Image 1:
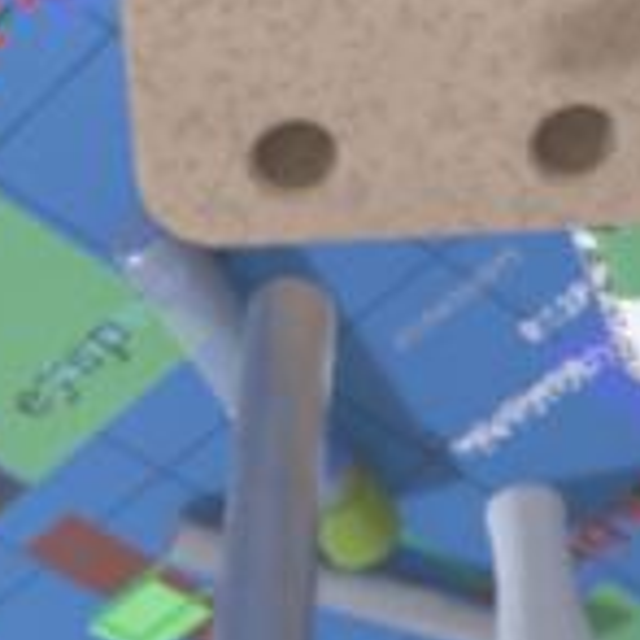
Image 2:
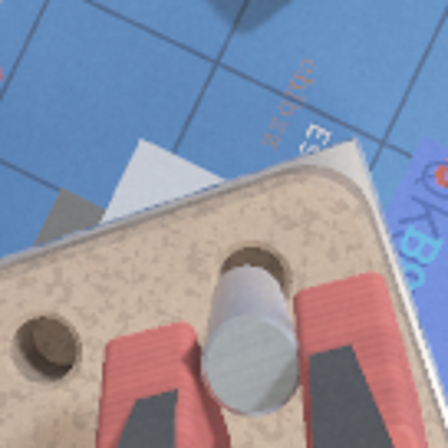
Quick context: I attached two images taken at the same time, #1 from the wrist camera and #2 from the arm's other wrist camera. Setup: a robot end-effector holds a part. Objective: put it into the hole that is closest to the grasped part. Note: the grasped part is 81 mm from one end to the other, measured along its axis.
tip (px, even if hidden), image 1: (291, 310)
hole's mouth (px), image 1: (297, 160)
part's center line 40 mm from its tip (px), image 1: (269, 566)
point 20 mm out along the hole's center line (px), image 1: (304, 259)
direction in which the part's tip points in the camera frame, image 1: [0.09, -0.68, 0.72]
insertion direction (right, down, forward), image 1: [0.00, -0.67, 0.74]
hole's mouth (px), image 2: (251, 281)
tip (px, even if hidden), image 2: (247, 301)
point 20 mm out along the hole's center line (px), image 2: (240, 297)
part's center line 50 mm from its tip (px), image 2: (249, 335)
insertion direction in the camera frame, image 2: [0.10, -0.02, 0.99]
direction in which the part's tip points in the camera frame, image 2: [0.02, 0.02, 1.00]
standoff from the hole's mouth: 29.3 mm
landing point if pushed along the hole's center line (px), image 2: (262, 277)
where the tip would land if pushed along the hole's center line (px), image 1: (282, 161)
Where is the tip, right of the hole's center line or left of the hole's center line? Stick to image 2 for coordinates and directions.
right
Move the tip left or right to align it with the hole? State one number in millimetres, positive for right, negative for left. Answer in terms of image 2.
-1.7
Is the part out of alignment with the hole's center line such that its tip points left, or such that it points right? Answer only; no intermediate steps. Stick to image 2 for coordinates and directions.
left
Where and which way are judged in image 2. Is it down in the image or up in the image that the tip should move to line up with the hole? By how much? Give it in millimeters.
down, 0.6 mm
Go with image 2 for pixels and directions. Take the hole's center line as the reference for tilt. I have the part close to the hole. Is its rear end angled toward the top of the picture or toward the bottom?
Top
